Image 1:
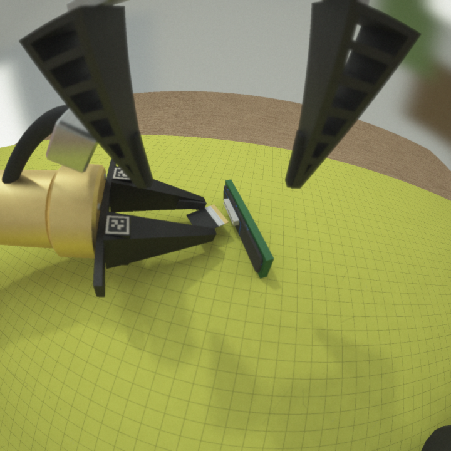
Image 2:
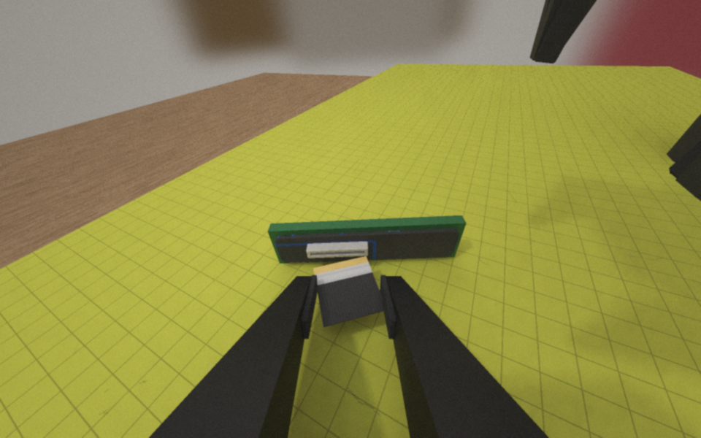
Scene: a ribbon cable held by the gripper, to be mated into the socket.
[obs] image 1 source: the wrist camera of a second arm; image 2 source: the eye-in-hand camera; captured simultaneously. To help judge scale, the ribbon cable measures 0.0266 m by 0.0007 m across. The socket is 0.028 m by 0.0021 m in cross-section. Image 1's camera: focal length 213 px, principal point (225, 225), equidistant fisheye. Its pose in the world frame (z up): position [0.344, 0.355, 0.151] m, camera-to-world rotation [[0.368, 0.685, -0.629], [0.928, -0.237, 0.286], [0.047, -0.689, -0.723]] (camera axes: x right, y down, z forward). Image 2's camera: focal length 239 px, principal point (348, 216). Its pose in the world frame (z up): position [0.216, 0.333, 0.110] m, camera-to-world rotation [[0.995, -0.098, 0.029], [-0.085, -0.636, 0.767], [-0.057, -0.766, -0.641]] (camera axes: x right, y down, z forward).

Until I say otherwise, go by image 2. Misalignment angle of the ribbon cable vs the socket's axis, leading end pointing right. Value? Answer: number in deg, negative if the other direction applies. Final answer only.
-14
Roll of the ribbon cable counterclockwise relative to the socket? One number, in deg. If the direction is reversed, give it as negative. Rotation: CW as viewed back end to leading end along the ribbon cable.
-1
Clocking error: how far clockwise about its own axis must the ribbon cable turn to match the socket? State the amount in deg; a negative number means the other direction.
-1
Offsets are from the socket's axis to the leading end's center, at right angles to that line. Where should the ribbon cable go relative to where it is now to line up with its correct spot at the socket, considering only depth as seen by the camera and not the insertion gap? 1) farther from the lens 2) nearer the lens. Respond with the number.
1
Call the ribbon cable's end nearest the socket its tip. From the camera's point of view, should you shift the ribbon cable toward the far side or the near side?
The far side
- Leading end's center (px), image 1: (221, 213)
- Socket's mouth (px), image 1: (228, 212)
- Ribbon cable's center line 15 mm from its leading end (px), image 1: (206, 218)
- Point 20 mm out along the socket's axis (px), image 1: (207, 215)
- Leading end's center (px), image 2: (340, 262)
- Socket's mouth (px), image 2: (337, 253)
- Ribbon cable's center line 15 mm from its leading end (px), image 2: (347, 288)
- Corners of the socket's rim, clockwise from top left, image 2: (310, 253), (364, 251), (364, 253), (311, 255)
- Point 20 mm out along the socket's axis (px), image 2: (335, 286)
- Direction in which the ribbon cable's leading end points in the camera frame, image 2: [-0.24, -0.63, 0.74]
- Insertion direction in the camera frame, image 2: [0.00, -0.64, 0.77]
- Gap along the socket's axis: 7 mm
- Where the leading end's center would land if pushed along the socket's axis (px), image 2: (340, 251)
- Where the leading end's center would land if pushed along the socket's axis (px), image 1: (228, 211)
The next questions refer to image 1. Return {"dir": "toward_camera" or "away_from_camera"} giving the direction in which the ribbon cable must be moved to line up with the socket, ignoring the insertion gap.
{"dir": "away_from_camera"}
